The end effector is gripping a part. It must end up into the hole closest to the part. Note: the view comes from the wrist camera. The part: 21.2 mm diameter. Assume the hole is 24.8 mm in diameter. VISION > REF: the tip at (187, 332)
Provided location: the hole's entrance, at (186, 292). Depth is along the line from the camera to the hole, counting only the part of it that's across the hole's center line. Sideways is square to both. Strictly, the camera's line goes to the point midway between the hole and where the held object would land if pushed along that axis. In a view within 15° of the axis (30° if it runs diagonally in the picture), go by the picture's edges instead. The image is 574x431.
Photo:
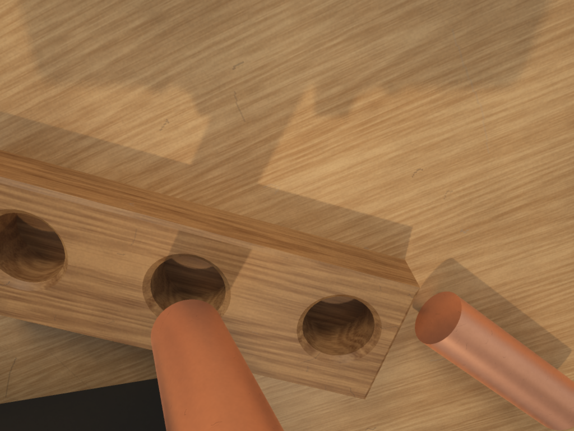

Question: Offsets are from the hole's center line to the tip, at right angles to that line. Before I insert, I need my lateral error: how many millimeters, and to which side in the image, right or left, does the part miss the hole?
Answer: 4.8 mm, right
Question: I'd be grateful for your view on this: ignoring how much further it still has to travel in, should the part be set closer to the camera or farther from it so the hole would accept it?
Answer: closer
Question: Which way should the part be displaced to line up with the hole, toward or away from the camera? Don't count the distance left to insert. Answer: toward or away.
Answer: toward
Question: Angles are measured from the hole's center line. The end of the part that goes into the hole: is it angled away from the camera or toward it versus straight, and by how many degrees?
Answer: Away from the camera, 18°
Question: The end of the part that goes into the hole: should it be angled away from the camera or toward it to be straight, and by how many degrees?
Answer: Toward the camera, 18°
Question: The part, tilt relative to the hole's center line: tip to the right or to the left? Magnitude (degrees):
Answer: Left, 18°
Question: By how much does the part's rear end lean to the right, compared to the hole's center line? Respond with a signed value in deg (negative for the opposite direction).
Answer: +18
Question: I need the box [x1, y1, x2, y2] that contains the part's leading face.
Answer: [150, 299, 222, 365]
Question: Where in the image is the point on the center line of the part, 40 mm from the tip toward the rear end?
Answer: (219, 420)
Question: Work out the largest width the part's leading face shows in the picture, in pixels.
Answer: 75 px
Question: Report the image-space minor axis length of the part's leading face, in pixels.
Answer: 62 px
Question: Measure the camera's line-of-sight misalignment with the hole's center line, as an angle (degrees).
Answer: 36°
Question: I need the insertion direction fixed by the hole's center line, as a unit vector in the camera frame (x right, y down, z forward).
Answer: [0.01, -0.38, 0.92]
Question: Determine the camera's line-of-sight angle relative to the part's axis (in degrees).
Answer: 29°
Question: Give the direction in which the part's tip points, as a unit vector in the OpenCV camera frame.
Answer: [-0.38, -0.20, 0.90]
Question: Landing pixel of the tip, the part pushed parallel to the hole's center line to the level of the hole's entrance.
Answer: (197, 306)
